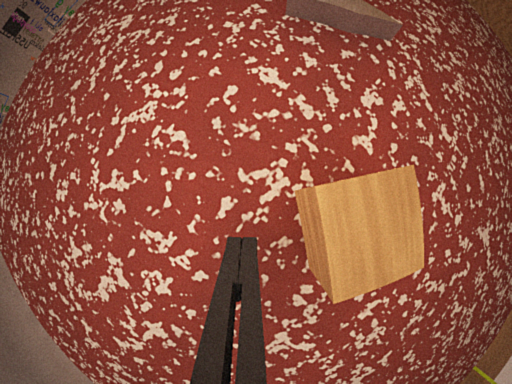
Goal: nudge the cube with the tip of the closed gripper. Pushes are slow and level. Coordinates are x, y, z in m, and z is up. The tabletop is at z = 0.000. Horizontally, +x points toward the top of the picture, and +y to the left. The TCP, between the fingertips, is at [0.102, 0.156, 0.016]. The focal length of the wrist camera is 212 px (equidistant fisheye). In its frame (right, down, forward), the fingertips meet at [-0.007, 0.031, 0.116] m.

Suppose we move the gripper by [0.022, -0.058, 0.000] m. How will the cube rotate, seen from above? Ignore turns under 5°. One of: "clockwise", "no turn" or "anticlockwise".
clockwise

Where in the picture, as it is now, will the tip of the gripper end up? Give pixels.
[343, 209]

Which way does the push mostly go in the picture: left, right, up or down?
right
